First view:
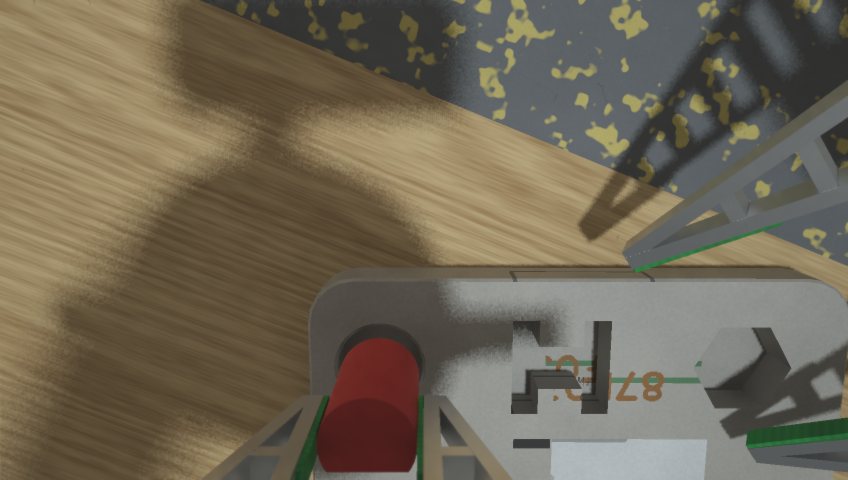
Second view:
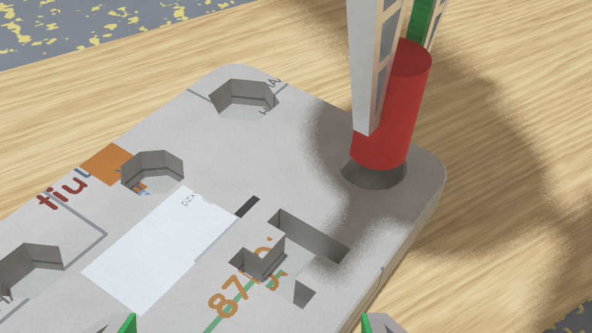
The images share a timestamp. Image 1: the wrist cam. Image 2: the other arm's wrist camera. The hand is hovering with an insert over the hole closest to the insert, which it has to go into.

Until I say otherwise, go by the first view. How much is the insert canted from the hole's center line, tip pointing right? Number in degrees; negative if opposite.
-0.3
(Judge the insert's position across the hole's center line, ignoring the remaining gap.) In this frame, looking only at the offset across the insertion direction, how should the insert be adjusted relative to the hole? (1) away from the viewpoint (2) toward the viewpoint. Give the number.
1
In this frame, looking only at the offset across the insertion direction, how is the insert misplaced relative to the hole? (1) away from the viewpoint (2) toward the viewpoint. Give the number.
2
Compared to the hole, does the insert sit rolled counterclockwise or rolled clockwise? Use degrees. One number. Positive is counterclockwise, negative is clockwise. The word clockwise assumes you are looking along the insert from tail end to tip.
0.0
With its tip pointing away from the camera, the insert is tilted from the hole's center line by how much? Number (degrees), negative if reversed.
0.1
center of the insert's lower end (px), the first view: (379, 375)
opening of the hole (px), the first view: (380, 367)
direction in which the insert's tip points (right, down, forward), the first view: [0.00, -0.17, 0.99]
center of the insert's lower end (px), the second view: (376, 148)
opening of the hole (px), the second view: (371, 163)
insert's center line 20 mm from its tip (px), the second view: (387, 101)
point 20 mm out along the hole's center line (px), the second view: (381, 119)
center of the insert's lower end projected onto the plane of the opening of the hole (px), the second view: (372, 165)
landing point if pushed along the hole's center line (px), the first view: (381, 364)
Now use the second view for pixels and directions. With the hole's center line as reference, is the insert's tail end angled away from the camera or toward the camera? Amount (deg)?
toward, 0.3°
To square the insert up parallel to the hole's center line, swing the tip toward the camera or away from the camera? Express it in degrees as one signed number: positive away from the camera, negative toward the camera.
-0.3
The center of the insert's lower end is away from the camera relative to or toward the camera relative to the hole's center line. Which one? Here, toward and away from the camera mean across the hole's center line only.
toward
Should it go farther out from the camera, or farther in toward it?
Farther out from the camera, 0.8 mm.
